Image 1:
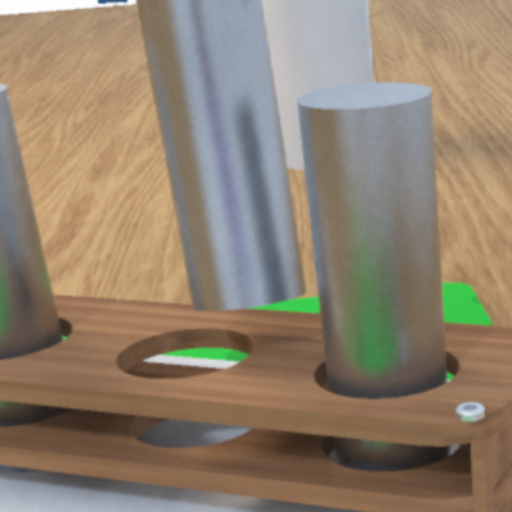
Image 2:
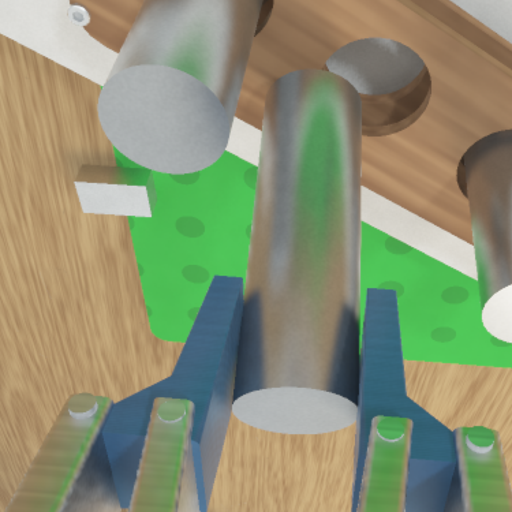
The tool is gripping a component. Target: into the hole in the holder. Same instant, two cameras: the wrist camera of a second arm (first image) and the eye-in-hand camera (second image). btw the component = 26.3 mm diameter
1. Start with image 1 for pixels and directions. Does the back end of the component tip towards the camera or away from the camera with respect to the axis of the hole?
away
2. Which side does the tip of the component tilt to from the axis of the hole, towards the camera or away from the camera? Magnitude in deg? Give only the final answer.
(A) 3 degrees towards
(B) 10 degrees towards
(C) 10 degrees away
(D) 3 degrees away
B
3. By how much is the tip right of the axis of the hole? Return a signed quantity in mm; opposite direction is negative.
16.4
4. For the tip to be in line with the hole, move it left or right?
left
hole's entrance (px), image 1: (185, 352)
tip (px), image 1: (249, 299)
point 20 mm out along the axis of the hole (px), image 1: (170, 268)
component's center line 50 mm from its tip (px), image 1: (209, 64)
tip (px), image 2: (313, 106)
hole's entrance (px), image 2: (374, 90)
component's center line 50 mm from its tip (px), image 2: (304, 260)
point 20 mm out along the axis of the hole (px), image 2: (373, 132)
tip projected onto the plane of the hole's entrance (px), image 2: (316, 84)
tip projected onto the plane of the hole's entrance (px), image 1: (256, 345)
